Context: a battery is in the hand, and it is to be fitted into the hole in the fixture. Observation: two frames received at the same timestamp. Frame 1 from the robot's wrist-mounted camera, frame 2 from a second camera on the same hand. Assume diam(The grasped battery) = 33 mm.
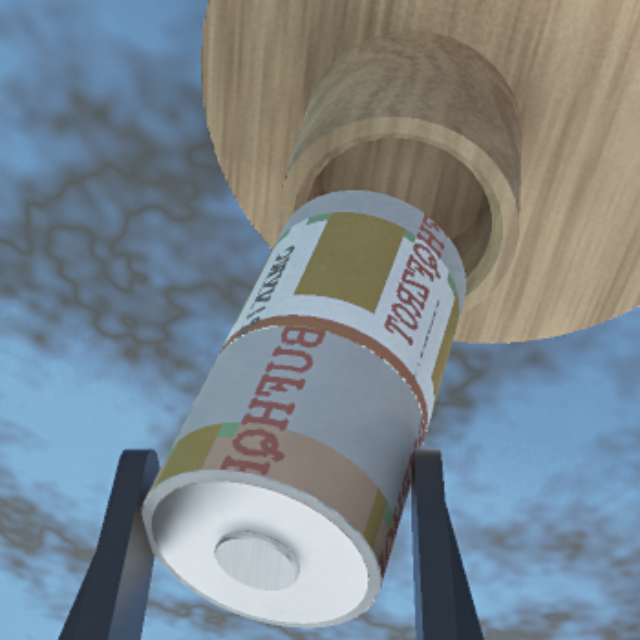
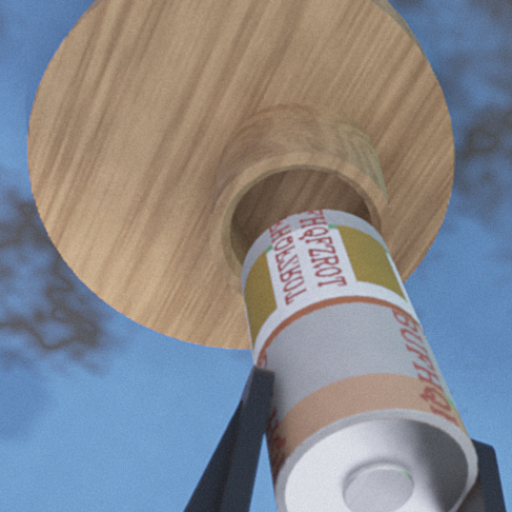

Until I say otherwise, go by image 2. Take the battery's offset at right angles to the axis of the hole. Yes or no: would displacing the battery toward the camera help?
Yes

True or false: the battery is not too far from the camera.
False

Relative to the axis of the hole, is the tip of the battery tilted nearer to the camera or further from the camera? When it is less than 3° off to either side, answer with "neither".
neither

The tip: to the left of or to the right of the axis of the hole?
Right

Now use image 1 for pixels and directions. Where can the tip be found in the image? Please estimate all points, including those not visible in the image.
[370, 275]

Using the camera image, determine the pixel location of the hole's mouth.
[397, 231]

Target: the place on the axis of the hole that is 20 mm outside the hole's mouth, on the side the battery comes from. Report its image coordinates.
[385, 301]

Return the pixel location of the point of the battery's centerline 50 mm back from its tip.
[283, 495]

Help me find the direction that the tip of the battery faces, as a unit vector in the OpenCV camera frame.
[0.24, -0.75, 0.61]

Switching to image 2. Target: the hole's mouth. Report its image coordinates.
[301, 238]

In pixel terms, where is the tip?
[315, 274]

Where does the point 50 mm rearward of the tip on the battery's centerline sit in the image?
[362, 437]

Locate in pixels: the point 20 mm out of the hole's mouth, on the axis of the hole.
[303, 285]

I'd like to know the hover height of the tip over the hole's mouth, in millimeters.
14 mm

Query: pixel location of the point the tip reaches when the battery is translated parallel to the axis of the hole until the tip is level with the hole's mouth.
[313, 242]

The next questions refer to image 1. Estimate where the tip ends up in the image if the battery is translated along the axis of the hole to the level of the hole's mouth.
[379, 228]

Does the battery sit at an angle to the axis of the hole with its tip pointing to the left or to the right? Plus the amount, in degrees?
Right, 7°
